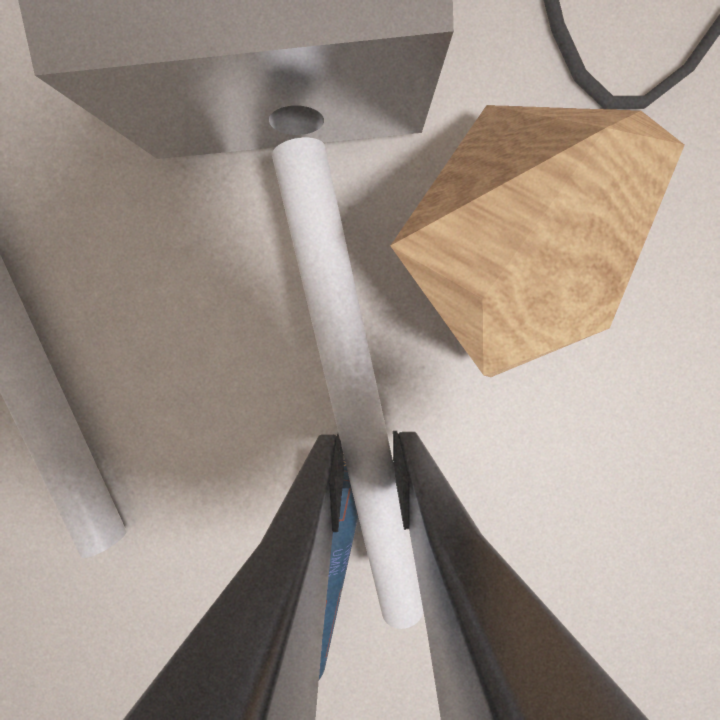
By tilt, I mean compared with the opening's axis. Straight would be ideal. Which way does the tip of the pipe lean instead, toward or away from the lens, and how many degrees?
Away from the lens, 2°
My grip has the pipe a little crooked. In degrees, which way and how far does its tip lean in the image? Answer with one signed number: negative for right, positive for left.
7°
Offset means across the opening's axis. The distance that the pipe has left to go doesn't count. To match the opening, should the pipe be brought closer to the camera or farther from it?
Farther
